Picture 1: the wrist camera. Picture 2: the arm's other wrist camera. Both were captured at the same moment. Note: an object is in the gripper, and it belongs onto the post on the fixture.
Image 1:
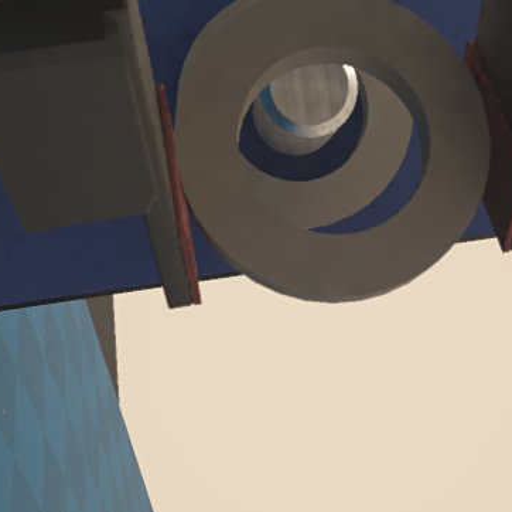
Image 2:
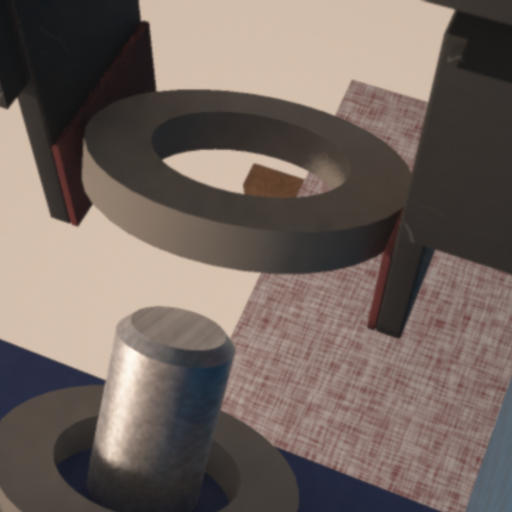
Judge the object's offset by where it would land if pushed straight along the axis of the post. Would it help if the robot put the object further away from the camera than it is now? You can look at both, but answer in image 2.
No
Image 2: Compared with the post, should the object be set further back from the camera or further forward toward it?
Further forward
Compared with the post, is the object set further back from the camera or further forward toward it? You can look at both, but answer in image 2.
Further back
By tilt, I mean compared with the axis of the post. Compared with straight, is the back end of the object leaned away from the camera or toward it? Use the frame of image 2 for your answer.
Toward the camera
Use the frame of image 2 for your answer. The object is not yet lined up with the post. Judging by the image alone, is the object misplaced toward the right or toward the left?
Toward the right
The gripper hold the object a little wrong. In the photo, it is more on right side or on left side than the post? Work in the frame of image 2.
Right side
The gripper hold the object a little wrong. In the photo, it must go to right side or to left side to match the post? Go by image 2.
Left side
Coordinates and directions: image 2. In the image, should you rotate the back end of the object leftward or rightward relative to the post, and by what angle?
Rightward, 4°
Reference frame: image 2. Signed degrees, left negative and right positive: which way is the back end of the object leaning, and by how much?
-4°
